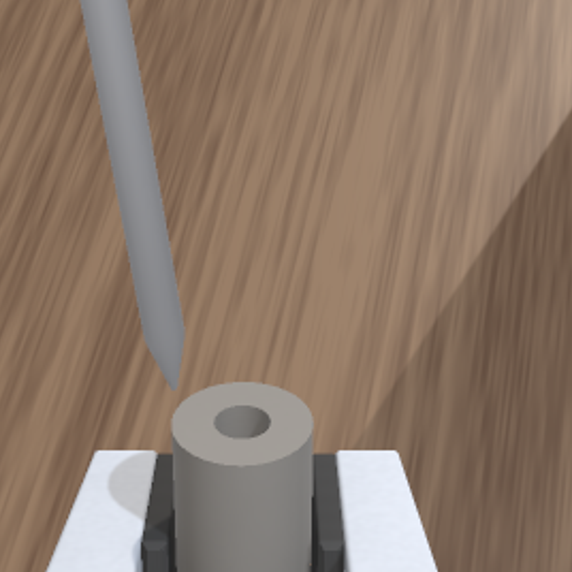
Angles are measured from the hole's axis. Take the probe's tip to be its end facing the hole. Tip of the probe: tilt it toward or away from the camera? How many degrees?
Away, 1.6°

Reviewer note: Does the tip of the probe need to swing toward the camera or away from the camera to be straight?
The tip needs to swing 1.6° away from the camera.

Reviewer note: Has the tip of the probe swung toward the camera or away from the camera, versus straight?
The tip has swung 1.6° toward the camera.

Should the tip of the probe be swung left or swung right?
It should be swung left.

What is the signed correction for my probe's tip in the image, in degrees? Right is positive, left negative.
-7.2°

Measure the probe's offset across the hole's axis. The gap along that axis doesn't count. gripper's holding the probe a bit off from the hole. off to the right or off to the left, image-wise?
to the left

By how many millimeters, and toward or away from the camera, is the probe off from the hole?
5 mm toward the camera.
